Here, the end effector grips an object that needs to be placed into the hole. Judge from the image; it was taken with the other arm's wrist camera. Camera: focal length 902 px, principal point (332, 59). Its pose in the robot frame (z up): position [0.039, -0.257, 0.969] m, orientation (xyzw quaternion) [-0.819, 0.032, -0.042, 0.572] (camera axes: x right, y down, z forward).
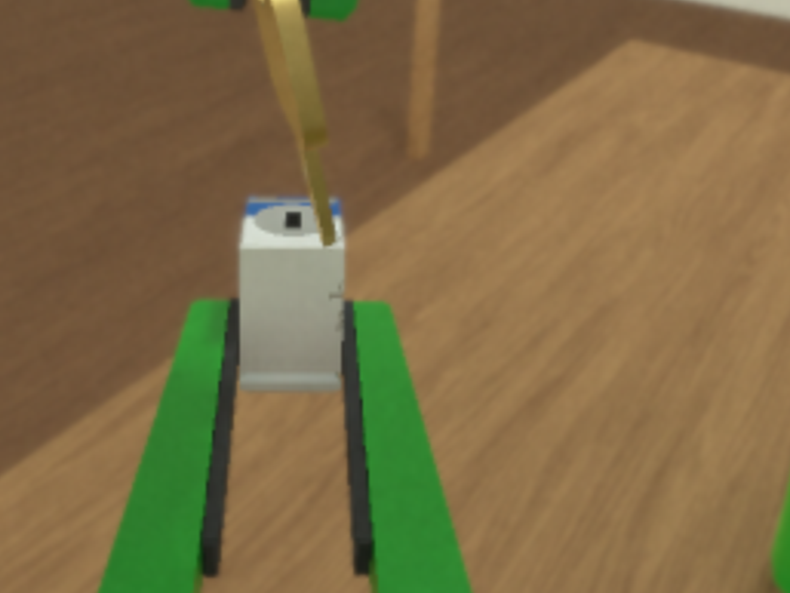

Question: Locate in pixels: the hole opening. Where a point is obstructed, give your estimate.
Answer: (292, 220)
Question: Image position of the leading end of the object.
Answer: (328, 242)
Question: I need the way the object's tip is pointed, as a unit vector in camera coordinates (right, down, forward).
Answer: [0.18, 0.90, 0.40]
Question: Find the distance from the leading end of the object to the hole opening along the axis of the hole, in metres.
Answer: 0.0014
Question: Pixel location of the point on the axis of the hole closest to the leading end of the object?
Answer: (293, 211)
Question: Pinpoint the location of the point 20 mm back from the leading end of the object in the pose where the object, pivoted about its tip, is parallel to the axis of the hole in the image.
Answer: (332, 106)
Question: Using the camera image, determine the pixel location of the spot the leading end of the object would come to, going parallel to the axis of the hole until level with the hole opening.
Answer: (328, 251)
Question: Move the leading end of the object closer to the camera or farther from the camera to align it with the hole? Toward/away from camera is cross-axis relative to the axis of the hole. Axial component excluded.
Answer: farther
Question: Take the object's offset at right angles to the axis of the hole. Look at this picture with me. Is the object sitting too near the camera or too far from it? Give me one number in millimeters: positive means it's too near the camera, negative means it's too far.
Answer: +11.1 mm
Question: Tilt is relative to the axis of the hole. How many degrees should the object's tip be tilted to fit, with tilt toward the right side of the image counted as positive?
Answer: -12°
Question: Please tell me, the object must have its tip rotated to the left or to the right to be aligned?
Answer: To the left.
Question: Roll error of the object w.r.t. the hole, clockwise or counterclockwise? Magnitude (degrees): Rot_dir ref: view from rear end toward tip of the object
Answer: Can't tell exactly from this view: probably between 9° clockwise and 24° counterclockwise. A closer look or another angle would help.
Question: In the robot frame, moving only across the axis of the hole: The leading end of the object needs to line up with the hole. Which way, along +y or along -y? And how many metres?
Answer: 0.0114 m +y
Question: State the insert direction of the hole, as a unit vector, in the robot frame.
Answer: [-0.01, -0.13, -0.99]
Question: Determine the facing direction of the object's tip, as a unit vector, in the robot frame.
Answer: [0.22, 0.05, -0.97]
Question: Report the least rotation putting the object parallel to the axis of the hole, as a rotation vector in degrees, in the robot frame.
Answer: [-10, 13, -2]
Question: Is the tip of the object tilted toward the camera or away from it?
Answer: away
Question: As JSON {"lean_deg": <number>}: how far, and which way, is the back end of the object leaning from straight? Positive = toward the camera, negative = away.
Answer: {"lean_deg": 11}
